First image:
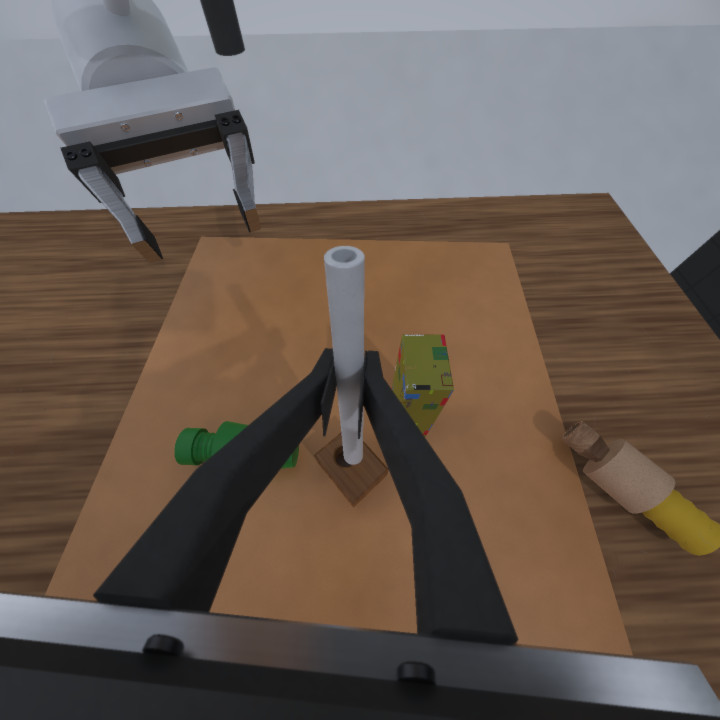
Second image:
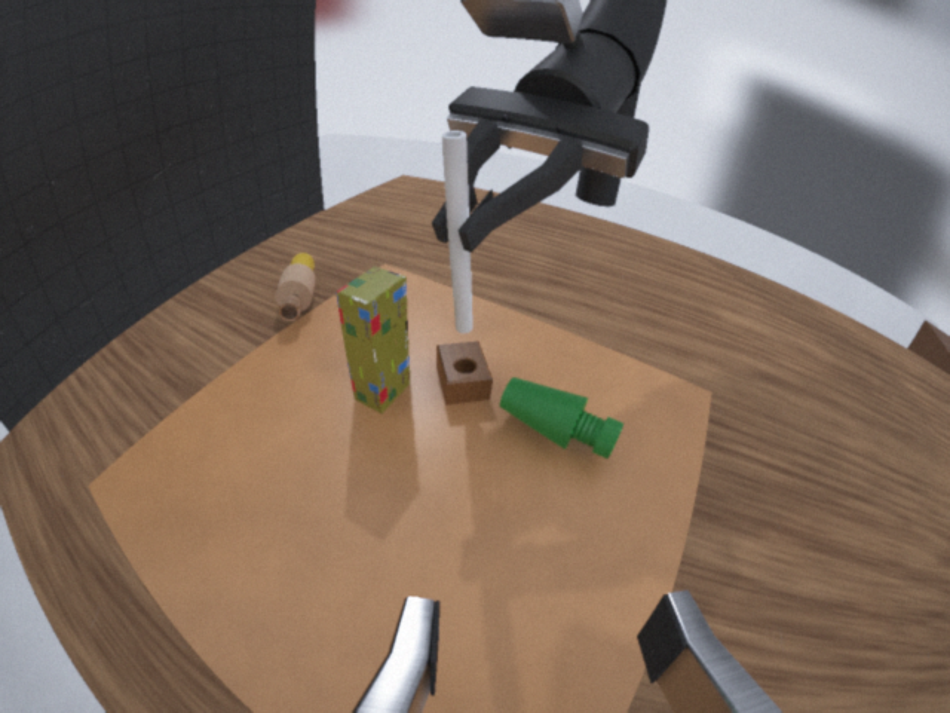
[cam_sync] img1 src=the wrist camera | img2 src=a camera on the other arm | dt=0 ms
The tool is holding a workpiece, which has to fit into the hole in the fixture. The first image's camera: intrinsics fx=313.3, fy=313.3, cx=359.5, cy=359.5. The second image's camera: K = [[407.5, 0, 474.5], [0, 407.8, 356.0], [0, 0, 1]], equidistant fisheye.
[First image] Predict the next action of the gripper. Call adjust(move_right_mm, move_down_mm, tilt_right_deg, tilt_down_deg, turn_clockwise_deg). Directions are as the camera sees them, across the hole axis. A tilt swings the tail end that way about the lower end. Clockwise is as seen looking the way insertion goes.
adjust(-5.3, -5.6, 0, 11, 0)
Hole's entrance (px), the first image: (345, 455)
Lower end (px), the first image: (353, 455)
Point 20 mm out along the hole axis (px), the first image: (343, 446)
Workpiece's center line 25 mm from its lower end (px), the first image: (352, 432)
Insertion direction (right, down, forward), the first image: [0.00, 0.50, 0.86]
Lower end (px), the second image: (464, 327)
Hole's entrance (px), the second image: (465, 365)
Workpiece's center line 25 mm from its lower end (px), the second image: (462, 295)
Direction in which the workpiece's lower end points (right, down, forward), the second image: [0.02, 0.63, 0.77]
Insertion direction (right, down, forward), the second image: [-0.07, 0.75, 0.66]
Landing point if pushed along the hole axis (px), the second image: (462, 357)
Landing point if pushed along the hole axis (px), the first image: (354, 464)
